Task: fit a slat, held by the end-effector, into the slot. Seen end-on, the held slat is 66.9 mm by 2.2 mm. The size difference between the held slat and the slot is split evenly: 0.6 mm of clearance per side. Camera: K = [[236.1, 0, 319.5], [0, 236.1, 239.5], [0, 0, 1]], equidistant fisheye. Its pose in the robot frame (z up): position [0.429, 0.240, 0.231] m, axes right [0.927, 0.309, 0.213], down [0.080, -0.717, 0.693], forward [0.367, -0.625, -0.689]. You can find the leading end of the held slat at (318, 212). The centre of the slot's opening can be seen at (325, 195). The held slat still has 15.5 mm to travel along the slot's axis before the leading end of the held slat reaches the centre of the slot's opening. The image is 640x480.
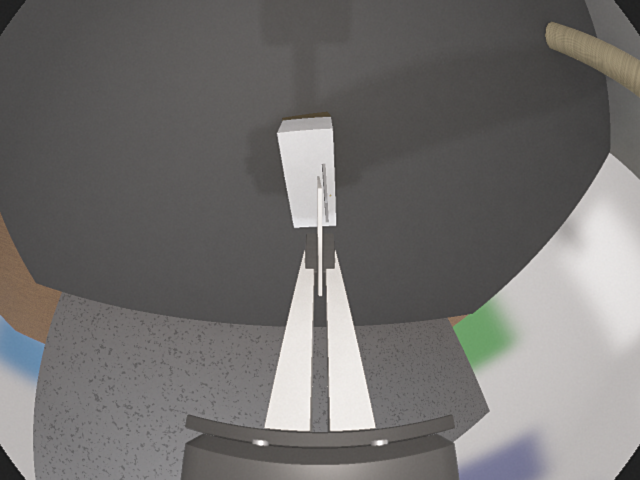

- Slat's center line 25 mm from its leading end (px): (318, 219)
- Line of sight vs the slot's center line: 35°
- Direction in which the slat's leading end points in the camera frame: [-0.02, -0.35, 0.94]
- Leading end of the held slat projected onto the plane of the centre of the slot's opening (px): (318, 202)
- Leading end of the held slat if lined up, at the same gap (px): (326, 205)

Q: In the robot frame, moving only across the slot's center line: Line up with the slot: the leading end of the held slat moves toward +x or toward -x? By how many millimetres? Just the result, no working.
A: +x, 4 mm

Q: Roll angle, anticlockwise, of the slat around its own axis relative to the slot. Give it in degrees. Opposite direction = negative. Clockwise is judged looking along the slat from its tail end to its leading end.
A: -4

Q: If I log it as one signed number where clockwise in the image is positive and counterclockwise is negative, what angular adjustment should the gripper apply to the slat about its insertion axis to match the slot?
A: -4°

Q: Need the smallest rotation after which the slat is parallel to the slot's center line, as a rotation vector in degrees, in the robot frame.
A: [24, 7, 5]

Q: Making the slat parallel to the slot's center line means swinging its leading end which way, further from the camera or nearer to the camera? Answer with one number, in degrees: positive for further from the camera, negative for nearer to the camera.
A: -26

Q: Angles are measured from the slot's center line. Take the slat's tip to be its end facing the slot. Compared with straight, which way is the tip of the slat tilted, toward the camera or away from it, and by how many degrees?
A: Away from the camera, 26°

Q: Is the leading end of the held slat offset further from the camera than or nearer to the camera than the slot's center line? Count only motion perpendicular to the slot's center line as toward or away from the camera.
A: Further

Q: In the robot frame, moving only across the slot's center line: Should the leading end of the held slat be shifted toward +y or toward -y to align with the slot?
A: +y

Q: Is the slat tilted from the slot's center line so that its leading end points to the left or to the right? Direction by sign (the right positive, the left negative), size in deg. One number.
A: -1

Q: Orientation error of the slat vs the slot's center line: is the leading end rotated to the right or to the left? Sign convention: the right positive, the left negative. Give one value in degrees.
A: -1

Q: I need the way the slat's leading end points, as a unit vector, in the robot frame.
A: [0.30, -0.34, -0.89]
